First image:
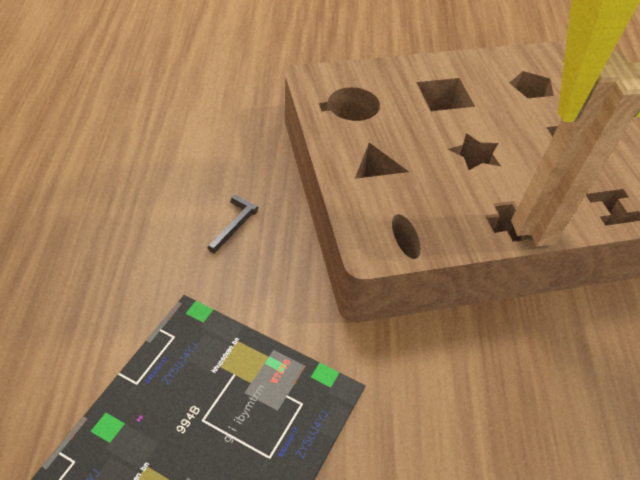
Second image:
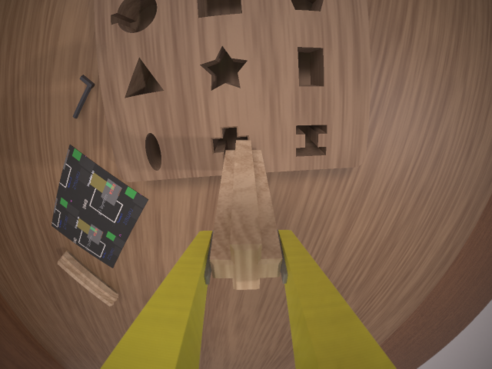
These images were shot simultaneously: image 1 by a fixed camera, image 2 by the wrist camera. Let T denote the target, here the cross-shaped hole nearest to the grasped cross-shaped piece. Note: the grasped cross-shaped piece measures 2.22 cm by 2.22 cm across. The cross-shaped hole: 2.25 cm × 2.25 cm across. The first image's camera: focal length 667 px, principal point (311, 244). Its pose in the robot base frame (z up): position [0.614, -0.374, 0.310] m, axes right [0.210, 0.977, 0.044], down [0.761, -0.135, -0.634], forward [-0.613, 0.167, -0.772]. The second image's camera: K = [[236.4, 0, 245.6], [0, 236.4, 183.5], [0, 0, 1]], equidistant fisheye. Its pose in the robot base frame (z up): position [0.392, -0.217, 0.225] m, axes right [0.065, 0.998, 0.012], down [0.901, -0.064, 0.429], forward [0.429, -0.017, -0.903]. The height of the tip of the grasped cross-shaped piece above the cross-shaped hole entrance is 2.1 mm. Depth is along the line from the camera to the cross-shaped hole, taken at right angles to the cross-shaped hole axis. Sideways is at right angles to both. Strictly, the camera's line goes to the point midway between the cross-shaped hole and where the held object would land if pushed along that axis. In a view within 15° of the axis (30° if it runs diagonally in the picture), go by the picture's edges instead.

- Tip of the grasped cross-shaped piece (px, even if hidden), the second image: (243, 156)
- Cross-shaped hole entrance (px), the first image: (513, 221)
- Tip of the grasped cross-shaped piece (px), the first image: (536, 227)
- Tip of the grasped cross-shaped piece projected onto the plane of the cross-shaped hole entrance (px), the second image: (243, 155)
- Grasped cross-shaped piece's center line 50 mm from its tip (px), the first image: (577, 152)
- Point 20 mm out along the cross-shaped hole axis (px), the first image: (525, 191)
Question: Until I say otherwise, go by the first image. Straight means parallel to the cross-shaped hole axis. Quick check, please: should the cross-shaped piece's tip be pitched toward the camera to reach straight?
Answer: Yes
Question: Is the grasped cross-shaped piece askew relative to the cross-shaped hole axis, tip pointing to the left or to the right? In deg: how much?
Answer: Left, 3°
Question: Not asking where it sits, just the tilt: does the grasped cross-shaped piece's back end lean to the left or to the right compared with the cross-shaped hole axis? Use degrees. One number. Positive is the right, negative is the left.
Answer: 3
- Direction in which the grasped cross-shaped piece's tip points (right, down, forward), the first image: [-0.06, 0.58, 0.81]
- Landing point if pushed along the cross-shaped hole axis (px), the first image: (534, 230)
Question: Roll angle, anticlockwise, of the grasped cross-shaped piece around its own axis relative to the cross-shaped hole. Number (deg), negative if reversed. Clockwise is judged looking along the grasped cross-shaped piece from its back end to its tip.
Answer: -3
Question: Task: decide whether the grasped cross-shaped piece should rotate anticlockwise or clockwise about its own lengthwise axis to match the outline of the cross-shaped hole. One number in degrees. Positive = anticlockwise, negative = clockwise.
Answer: 3
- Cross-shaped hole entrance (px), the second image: (230, 145)
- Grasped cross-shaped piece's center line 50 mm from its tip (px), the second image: (244, 198)
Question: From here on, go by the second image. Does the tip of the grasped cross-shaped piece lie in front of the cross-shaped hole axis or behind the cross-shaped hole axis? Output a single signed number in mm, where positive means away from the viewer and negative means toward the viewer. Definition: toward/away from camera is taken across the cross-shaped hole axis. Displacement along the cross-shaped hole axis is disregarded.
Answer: 6.0
